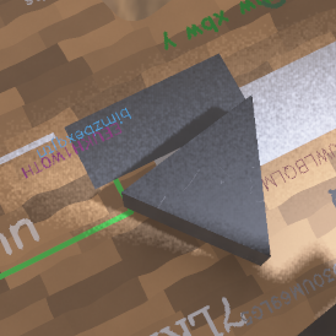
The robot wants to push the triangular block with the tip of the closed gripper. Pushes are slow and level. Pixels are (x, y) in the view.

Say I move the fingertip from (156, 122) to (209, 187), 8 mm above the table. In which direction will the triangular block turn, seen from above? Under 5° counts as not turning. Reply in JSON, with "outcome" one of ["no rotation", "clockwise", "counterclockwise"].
{"outcome": "no rotation"}
